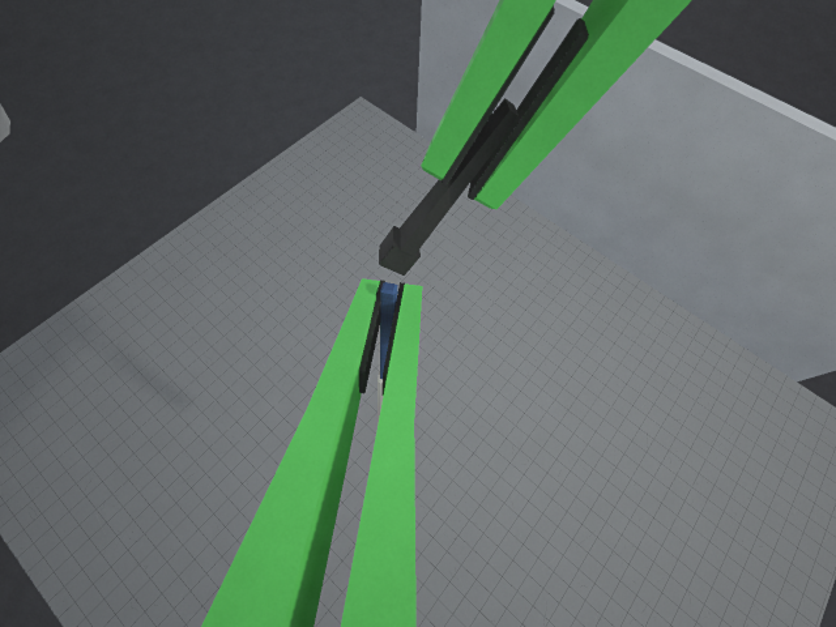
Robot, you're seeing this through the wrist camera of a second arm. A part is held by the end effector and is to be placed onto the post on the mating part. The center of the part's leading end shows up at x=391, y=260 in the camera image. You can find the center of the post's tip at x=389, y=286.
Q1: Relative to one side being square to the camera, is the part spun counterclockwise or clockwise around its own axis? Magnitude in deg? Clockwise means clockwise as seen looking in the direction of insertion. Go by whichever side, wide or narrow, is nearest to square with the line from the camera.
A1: 24° counterclockwise
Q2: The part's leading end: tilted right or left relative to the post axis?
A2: left
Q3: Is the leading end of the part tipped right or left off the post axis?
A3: left
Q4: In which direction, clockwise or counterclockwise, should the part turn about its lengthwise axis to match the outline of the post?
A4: clockwise
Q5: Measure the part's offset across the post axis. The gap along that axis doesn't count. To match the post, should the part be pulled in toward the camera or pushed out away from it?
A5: Pulled in
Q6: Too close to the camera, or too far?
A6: Too far.
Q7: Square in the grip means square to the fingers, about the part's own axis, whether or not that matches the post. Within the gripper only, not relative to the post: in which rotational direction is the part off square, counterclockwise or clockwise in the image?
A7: Counterclockwise
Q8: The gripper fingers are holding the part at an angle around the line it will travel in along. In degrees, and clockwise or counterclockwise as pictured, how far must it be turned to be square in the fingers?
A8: 13 degrees, clockwise
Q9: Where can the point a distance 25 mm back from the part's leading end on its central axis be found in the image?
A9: x=435, y=205
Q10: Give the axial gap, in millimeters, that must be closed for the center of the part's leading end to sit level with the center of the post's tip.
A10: 9 mm
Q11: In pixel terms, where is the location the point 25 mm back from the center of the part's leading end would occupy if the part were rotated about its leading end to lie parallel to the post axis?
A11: x=393, y=193
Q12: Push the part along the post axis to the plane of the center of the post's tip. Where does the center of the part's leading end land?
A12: x=391, y=279
